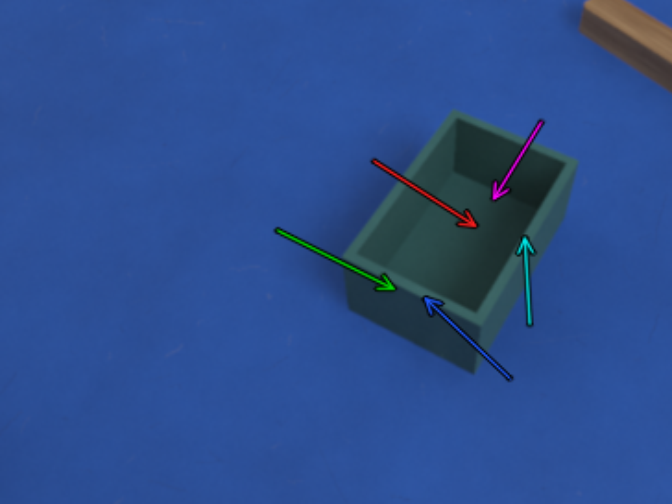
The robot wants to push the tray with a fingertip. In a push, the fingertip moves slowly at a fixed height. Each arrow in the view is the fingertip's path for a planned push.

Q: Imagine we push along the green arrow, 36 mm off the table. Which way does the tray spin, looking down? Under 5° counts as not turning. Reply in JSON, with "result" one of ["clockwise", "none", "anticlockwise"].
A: {"result": "anticlockwise"}
